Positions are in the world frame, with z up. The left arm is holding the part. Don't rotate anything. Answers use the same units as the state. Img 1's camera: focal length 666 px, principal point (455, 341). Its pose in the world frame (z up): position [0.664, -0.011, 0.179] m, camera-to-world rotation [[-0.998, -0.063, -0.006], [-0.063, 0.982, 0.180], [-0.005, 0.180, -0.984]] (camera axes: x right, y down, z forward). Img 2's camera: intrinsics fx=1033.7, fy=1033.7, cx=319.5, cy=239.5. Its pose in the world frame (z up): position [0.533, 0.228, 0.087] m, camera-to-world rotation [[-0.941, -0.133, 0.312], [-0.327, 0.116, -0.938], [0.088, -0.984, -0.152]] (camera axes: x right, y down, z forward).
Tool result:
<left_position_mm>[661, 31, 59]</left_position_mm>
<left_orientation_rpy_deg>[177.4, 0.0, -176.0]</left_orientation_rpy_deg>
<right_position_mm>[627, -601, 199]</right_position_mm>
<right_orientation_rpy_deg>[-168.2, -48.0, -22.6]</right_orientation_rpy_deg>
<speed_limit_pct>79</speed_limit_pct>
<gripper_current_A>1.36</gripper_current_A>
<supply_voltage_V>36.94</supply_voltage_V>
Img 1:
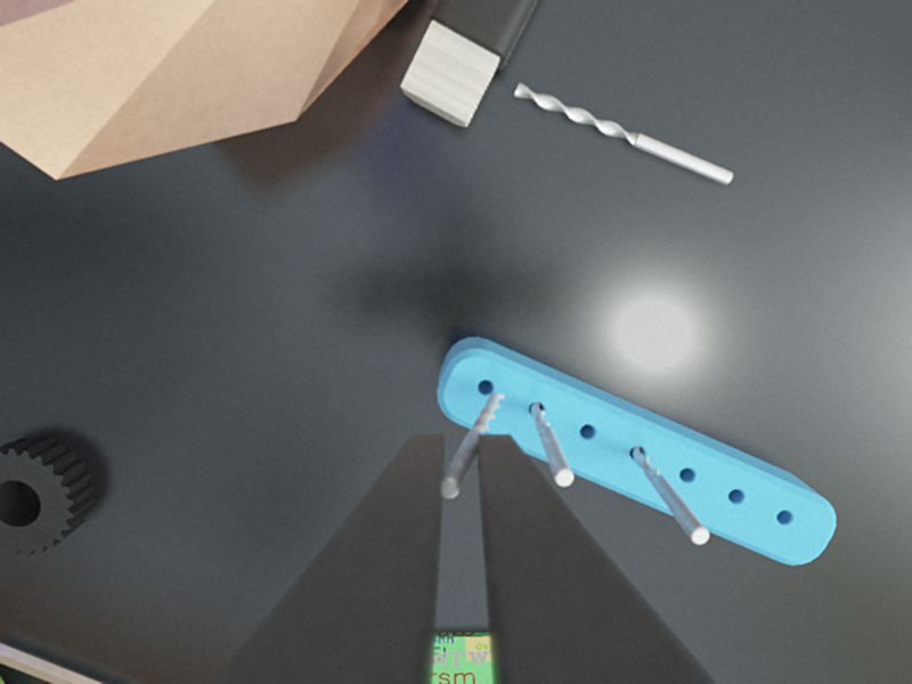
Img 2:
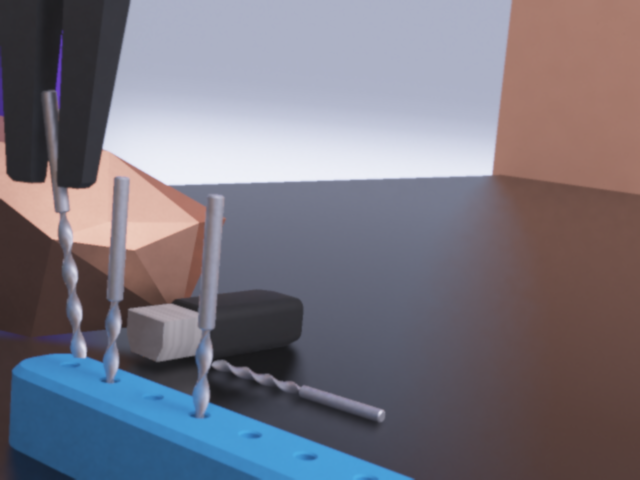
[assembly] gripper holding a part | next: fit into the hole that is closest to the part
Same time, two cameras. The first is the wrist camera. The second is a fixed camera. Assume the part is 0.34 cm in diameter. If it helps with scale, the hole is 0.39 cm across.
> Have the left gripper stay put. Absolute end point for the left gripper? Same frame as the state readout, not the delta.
[661, 31, 59]
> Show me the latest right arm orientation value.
[-168.2, -48.0, -22.6]
